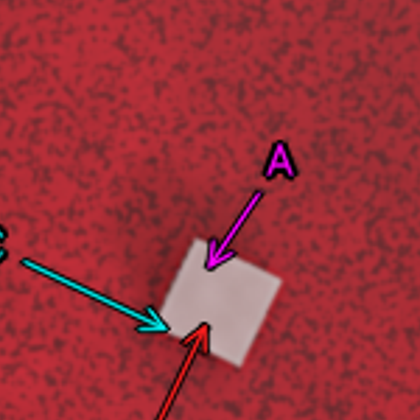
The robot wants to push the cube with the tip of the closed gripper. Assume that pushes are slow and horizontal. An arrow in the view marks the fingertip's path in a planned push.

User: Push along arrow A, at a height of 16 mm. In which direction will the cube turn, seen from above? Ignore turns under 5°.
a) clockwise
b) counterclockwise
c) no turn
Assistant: b

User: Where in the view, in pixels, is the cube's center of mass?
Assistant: (214, 302)

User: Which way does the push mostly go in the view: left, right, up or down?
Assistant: down

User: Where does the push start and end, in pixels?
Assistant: From (258, 193) to (210, 265)
